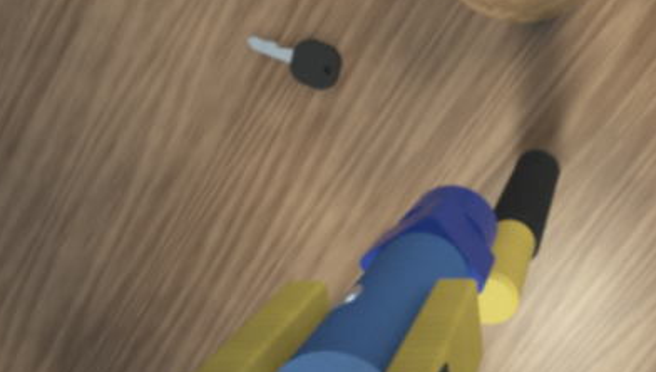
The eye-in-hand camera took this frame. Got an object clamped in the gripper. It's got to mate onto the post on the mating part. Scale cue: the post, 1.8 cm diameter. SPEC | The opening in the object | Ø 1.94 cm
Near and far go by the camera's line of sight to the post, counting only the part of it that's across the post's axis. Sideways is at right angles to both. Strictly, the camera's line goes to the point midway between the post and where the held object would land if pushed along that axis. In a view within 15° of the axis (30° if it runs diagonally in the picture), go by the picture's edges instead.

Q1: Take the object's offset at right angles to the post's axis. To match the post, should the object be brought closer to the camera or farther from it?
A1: Farther
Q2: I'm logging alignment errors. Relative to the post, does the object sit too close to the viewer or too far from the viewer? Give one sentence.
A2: It sits too close to the viewer.
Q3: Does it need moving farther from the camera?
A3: Yes.
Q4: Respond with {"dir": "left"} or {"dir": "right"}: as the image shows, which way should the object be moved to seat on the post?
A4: {"dir": "right"}
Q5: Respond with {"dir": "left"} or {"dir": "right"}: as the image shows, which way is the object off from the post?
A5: {"dir": "left"}
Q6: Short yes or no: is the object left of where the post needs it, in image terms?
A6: Yes
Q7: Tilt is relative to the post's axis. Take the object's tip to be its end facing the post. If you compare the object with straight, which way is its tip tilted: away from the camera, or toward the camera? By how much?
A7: Away from the camera, 2 degrees
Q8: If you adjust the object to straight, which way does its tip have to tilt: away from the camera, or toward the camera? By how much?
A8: Toward the camera, 2 degrees
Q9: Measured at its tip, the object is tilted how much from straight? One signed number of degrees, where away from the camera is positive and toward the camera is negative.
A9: +2°
